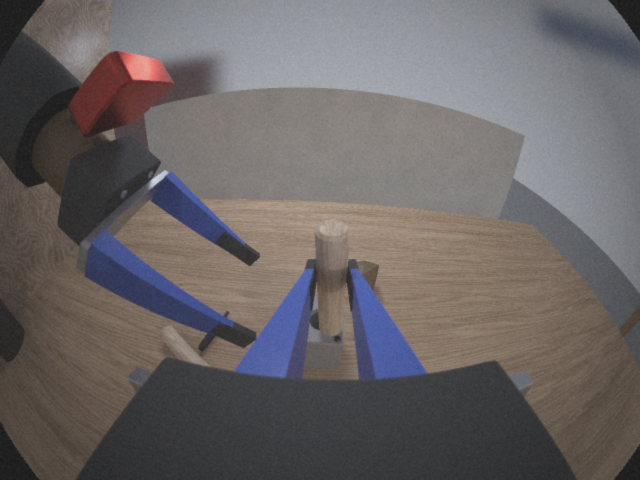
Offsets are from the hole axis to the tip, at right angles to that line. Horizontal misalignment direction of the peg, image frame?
right

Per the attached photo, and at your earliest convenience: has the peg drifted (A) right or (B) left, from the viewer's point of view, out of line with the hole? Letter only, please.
A

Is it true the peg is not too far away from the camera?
Yes

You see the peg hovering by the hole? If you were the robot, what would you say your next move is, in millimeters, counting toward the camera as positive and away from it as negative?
-8 mm

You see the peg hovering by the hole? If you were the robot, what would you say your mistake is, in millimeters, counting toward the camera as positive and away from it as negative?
+8 mm

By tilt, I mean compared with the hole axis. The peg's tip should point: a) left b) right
a

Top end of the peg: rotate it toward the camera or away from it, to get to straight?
Away

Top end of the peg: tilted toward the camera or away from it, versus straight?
Toward
